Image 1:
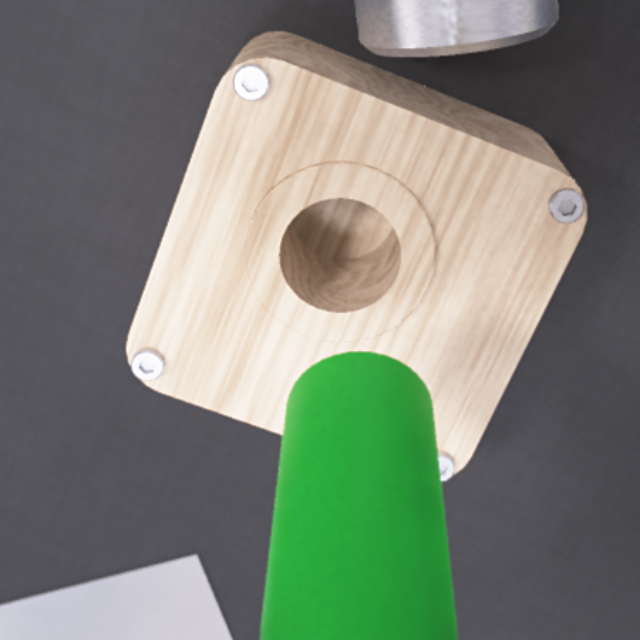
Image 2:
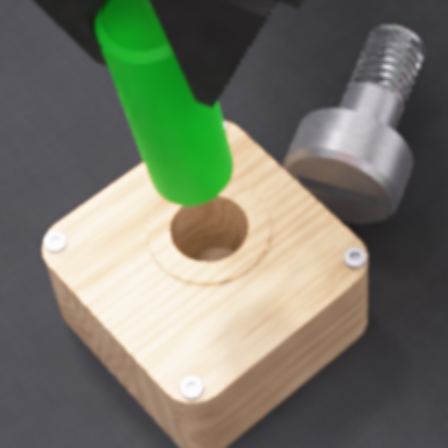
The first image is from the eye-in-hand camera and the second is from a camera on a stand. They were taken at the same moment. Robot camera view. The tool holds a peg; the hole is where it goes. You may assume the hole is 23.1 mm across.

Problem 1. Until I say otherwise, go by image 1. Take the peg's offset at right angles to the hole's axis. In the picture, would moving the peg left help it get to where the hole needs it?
Yes
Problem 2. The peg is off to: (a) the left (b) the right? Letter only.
b
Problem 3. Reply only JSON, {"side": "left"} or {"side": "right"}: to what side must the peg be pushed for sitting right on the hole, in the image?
{"side": "left"}
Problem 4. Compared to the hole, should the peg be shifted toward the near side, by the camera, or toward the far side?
Toward the near side, 8.6 mm.
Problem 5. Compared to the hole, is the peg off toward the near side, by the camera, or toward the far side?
Toward the far side, 8.6 mm.
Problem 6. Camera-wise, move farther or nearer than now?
Nearer
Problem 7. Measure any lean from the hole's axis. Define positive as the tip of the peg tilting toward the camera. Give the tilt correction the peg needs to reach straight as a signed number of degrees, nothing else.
-7
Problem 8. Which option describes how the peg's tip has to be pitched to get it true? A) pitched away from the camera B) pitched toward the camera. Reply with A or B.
A
